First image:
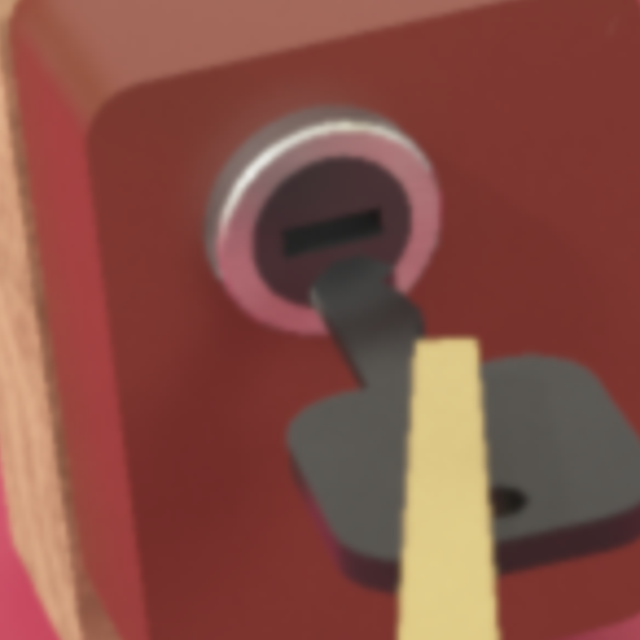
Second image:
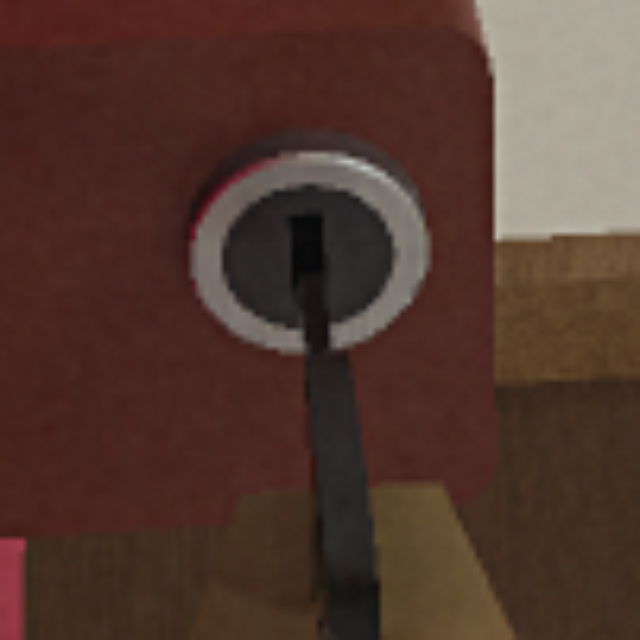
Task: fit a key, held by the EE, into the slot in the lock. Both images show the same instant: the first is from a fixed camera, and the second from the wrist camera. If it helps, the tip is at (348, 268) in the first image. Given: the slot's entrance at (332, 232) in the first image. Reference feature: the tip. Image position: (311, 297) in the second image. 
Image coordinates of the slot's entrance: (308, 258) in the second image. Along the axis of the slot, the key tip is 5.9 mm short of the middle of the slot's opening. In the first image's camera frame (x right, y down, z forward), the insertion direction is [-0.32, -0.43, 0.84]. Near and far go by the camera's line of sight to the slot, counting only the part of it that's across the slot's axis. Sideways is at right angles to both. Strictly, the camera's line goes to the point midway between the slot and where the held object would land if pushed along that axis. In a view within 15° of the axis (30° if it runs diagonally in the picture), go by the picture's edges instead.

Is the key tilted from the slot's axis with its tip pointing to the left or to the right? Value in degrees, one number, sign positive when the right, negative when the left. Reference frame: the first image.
3
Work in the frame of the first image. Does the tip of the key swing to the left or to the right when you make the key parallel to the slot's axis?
left
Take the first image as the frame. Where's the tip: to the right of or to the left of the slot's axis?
left
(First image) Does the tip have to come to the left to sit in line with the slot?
no
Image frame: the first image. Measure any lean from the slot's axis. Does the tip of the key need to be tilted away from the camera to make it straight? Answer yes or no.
no
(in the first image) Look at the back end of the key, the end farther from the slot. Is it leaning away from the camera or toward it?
Toward it
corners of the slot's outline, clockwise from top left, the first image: (280, 230), (380, 206), (383, 235), (283, 259)
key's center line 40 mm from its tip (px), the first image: (504, 527)
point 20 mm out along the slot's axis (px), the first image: (422, 348)
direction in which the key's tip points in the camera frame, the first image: [-0.24, -0.43, 0.87]
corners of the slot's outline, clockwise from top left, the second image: (289, 214), (322, 212), (326, 301), (293, 303)
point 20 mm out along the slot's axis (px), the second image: (321, 430)
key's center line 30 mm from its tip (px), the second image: (342, 563)
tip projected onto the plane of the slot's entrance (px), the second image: (307, 250)
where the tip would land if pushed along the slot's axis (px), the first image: (323, 235)
